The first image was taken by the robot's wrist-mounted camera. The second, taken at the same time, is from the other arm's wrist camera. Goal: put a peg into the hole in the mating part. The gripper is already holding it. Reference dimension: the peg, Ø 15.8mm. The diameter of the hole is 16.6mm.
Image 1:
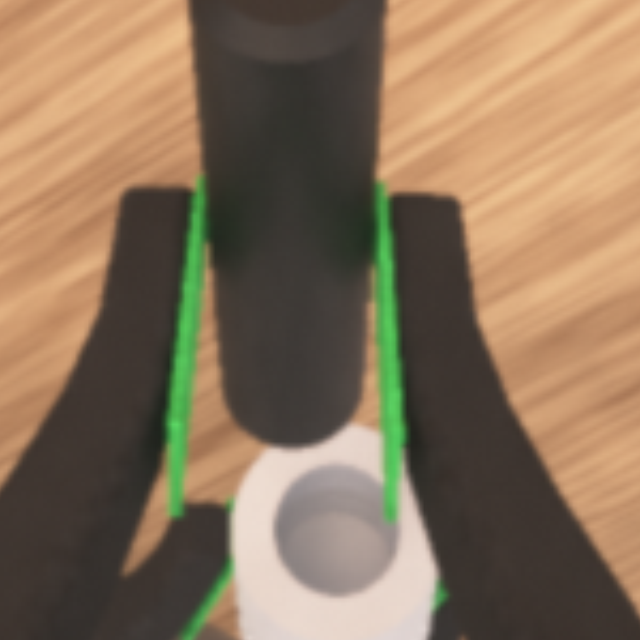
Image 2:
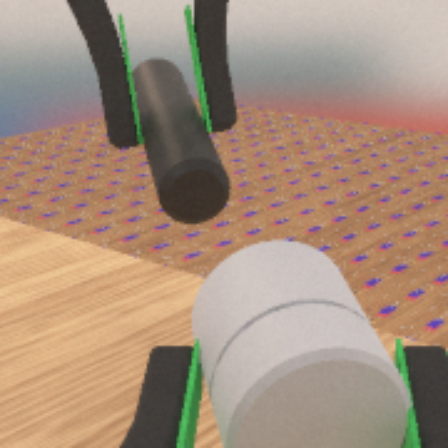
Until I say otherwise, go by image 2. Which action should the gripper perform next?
Move the peg 5.0 mm to the right and 2.4 mm further from the camera. Then push it straight in.
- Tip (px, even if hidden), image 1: [292, 383]
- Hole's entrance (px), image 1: [336, 528]
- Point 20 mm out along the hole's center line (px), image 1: [339, 468]
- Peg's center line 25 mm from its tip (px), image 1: [291, 275]
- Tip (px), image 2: [196, 195]
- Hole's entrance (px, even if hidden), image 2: [270, 312]
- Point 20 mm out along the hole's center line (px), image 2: [246, 255]
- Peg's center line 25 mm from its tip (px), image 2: [179, 150]
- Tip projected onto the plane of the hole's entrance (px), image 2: [239, 312]
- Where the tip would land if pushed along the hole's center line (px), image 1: [294, 537]
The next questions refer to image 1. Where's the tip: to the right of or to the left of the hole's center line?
Left
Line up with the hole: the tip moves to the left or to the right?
Right
